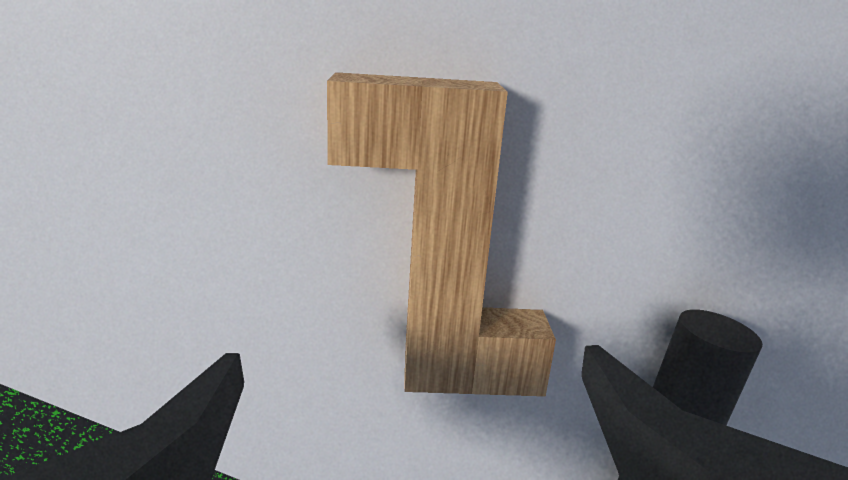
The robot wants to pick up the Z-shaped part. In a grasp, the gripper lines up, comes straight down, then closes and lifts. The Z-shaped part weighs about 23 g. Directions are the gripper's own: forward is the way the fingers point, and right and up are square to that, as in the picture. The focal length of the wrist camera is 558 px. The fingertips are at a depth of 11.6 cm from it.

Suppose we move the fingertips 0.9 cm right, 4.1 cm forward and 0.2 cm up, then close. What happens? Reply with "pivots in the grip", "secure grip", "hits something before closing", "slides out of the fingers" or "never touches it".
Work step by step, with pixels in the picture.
Open fingertips: [316, 268] and [574, 263]
Their height above the table: 0.6 cm
Way in: clear.
The fingers overlap it by 1.0 cm from their tips.
Width at the pads: 1.9 cm
Once gripped, the pads press on it head-on.
Weight: about 23 g
Center of mass: [448, 246], 0.7 cm horizontally from the middle of where it's gripped
The pads can hold that.
Answer: secure grip
